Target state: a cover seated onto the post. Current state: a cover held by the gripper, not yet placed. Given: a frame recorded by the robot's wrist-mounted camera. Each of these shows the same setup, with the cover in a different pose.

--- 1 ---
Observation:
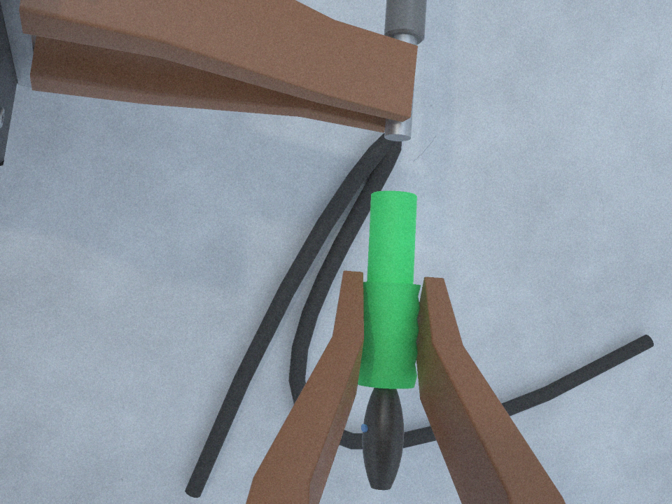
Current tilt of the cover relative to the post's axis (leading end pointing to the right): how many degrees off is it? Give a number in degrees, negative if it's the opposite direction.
-1.1
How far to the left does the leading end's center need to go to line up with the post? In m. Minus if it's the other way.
0.0001
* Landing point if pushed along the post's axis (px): [397, 136]
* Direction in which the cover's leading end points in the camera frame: [0.05, -1.00, 0.08]
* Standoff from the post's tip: 0.0148 m

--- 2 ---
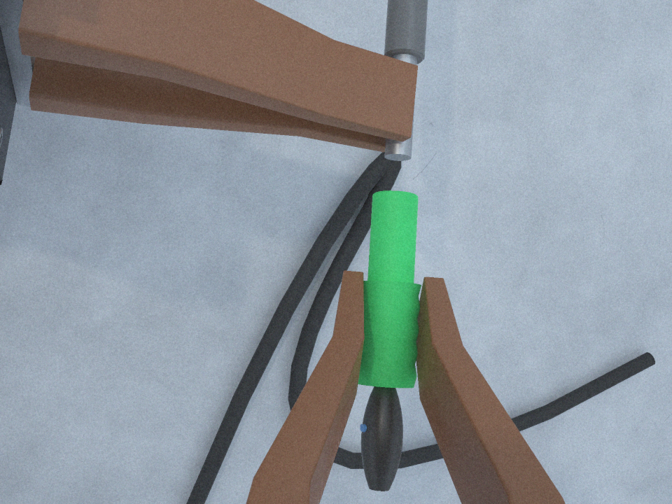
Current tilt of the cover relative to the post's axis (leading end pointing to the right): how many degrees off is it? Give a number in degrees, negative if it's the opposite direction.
-0.4
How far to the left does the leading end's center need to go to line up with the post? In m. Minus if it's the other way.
0.0000
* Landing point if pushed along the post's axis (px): [397, 157]
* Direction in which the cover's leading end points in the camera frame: [0.06, -0.99, 0.12]
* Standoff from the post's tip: 0.0097 m

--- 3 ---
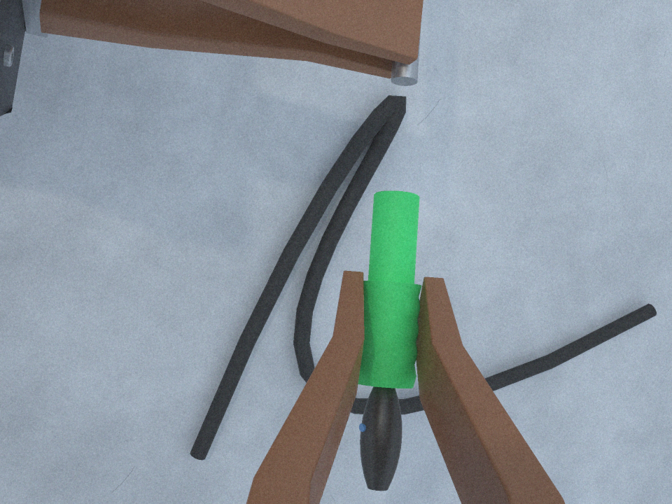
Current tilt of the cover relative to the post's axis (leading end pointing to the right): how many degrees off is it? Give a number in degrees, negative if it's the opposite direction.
0.0
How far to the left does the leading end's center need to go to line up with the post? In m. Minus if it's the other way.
0.0000
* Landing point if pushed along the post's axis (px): [404, 81]
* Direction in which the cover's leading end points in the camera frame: [0.07, -0.99, 0.11]
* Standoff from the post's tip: 0.0294 m

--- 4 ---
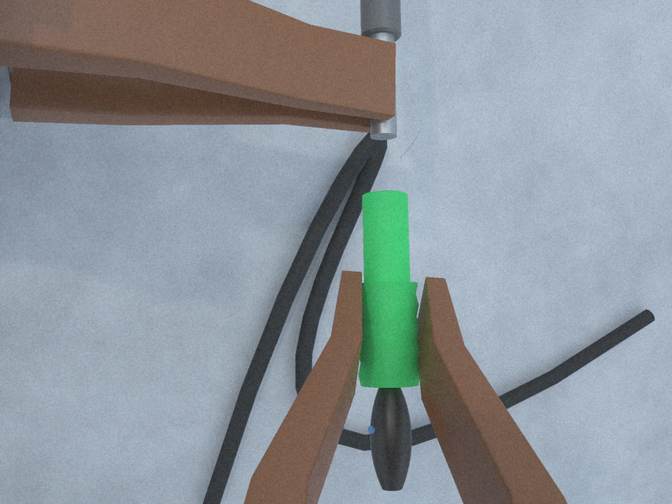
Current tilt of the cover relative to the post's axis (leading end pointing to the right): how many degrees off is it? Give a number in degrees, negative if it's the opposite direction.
0.0
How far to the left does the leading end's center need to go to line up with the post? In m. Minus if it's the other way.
0.0000
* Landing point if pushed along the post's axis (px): [383, 136]
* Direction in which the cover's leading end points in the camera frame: [-0.02, -0.99, 0.10]
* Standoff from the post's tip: 0.0148 m

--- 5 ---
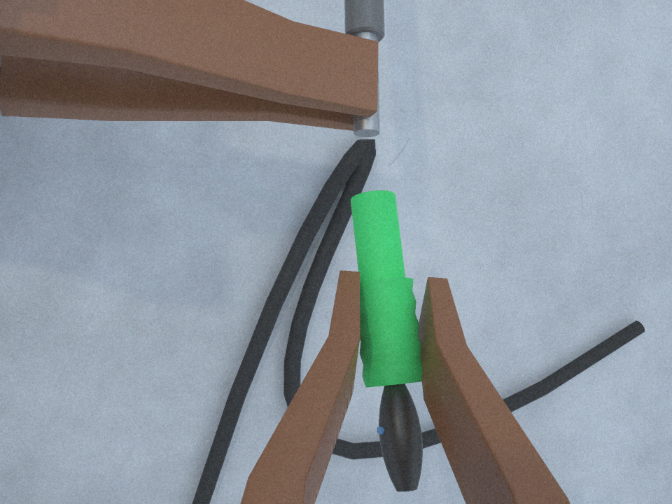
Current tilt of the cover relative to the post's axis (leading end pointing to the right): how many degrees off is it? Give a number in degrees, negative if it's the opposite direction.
-5.2
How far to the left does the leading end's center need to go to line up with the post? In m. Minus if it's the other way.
0.0012
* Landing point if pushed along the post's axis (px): [371, 133]
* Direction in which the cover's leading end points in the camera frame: [-0.10, -0.98, 0.19]
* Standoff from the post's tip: 0.0166 m

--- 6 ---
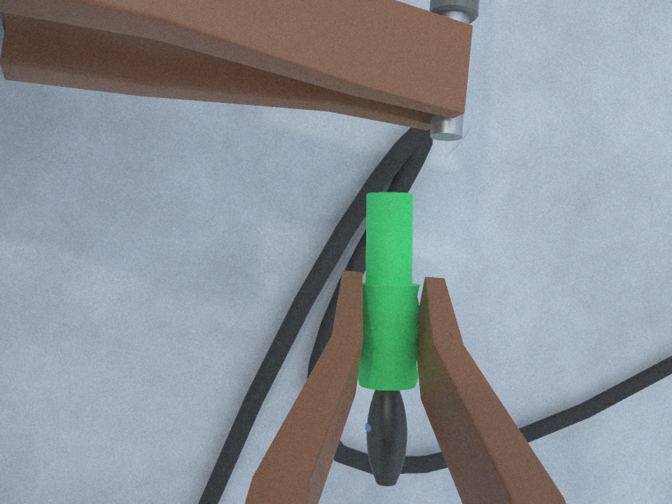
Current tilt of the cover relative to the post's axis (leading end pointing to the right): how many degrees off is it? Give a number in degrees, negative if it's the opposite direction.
-3.0
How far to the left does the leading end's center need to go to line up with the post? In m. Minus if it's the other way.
-0.0118
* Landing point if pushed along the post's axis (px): [392, 159]
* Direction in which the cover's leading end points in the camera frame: [0.01, -1.00, -0.02]
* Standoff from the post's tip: 0.0084 m
